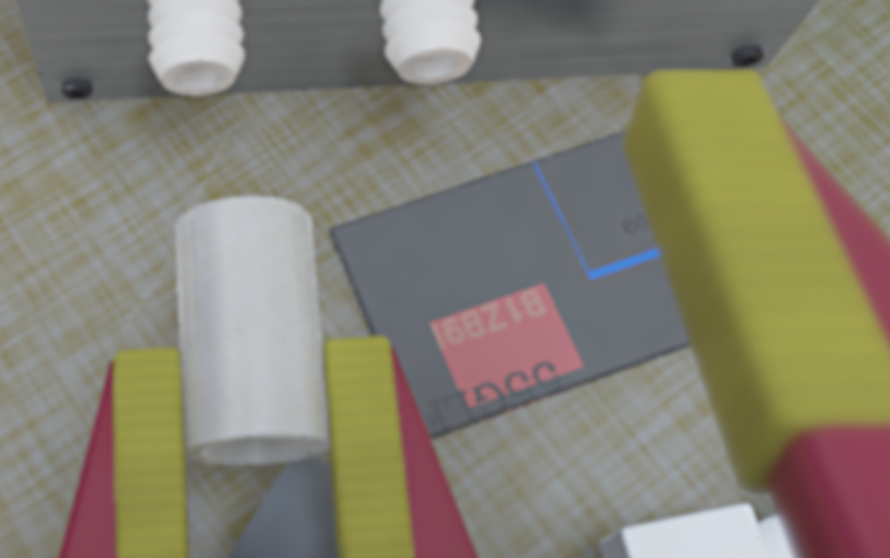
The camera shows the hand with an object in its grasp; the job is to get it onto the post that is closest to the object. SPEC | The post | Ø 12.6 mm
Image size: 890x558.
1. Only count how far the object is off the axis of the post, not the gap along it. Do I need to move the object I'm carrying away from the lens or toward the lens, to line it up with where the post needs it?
I need to move it away from the lens.

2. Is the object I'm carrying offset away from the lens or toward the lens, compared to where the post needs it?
It's offset toward the lens.

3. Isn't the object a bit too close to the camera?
Yes

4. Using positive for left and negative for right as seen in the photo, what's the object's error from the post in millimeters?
-4.7 mm

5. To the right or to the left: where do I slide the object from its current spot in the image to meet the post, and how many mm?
To the left, 4.7 mm

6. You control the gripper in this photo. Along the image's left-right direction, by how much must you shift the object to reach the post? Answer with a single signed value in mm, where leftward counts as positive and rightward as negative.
+4.7 mm
